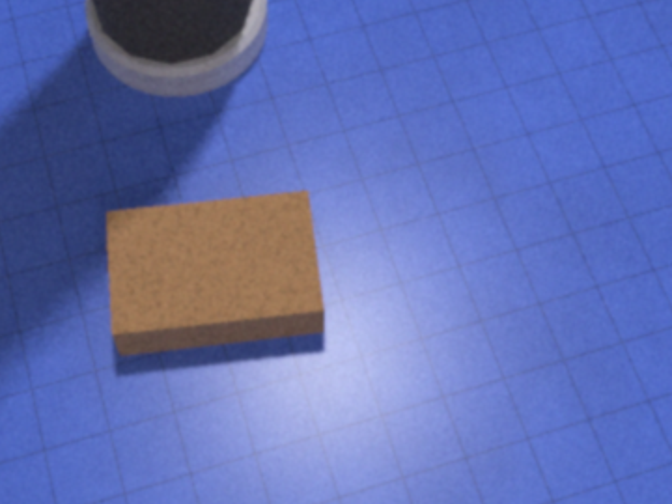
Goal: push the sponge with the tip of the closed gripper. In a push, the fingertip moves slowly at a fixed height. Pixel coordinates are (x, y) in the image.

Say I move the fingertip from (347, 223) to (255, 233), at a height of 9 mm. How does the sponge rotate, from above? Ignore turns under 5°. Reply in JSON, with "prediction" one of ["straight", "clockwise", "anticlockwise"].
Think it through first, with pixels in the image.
In the image, it goes mostly left.
The center of mass is at (215, 272).
The push's line passes above the center of mass.
Pushing left, above the center of mass, turns it counterclockwise.
Answer: {"prediction": "anticlockwise"}
